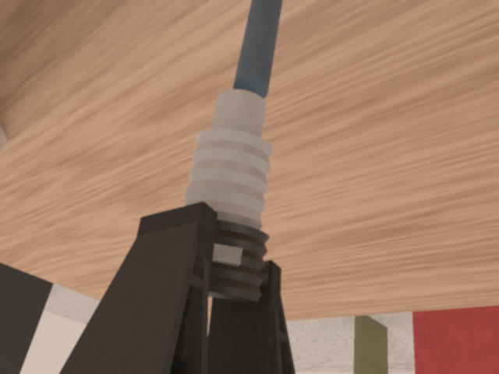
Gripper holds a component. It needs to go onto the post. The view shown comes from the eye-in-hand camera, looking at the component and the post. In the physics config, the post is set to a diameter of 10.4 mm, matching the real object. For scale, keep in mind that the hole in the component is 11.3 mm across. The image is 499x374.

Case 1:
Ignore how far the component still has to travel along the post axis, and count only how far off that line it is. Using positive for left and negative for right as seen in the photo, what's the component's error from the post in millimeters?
+2 mm
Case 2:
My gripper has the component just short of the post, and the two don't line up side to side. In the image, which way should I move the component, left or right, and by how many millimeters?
Right, 2 mm
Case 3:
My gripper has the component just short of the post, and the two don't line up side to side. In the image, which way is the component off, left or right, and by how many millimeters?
Left, 2 mm
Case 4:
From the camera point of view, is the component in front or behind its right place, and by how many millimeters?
Behind, 1 mm
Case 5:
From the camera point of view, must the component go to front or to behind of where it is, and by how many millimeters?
To front, 1 mm
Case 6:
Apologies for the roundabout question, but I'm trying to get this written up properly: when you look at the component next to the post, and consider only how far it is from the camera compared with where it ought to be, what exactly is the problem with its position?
It's too far from the camera
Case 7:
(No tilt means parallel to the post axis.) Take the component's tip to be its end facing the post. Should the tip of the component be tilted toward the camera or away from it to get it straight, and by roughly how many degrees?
Away from the camera, 14.2°
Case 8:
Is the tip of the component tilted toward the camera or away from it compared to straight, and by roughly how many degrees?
Toward the camera, 14.2°
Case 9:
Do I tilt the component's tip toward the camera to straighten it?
No.
